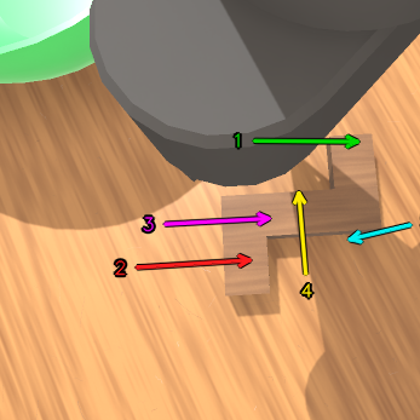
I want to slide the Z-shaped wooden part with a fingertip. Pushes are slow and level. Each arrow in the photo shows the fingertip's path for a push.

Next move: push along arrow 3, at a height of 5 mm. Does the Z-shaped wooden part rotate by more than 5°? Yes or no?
No
